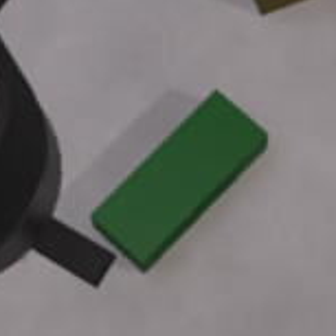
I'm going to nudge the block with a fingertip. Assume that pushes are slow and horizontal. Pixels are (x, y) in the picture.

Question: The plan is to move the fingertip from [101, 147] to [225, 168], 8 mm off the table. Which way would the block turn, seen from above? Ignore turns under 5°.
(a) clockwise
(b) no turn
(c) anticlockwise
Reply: a
